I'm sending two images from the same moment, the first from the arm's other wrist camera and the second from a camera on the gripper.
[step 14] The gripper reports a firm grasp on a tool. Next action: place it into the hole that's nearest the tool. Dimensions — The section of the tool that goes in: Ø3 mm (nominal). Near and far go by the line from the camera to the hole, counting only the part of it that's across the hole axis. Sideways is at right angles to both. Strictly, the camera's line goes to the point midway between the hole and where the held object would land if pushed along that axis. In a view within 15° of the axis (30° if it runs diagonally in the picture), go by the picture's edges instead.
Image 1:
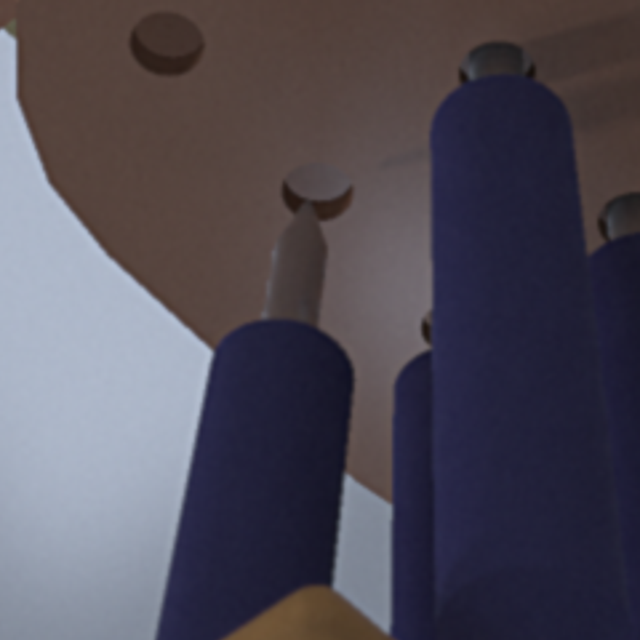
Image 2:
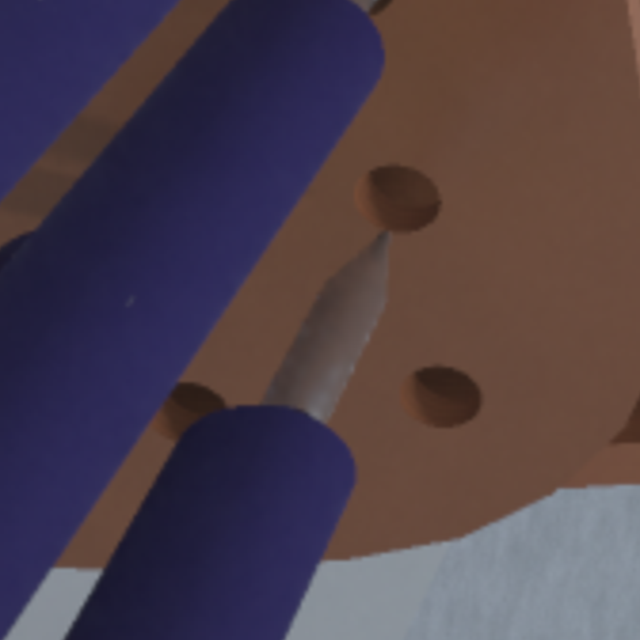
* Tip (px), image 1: (308, 203)
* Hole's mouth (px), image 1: (317, 192)
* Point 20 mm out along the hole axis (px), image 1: (301, 425)
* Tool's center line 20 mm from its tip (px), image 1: (272, 437)
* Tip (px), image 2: (385, 234)
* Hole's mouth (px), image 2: (397, 199)
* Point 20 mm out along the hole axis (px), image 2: (220, 496)
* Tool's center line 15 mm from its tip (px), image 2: (267, 464)
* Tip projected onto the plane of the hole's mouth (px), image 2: (399, 210)
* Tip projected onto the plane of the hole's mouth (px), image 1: (309, 184)

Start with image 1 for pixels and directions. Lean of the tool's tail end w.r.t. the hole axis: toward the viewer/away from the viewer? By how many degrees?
1° toward

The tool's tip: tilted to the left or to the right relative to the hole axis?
Right

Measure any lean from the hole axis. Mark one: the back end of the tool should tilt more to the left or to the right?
right

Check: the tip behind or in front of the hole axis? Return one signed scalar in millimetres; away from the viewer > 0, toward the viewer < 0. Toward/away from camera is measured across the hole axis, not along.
-0.6

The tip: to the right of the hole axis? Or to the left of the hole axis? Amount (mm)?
0.5 mm left

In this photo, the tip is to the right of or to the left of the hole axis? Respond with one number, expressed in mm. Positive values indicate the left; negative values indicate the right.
+0.5

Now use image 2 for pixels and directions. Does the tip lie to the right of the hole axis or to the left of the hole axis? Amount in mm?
0.4 mm right

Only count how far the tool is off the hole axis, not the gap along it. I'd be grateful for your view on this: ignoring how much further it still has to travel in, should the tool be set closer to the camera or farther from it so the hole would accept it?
closer
